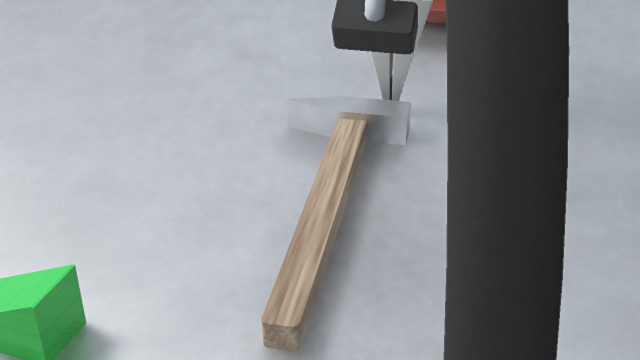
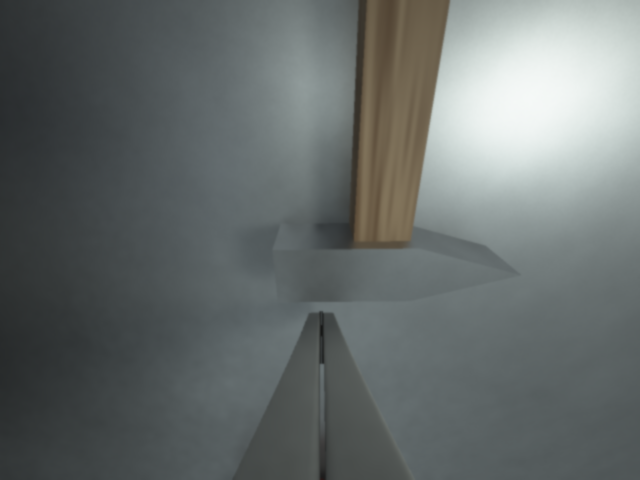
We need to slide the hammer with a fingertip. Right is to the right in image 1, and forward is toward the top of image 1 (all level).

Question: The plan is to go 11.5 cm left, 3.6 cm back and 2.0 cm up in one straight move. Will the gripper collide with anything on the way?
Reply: Yes
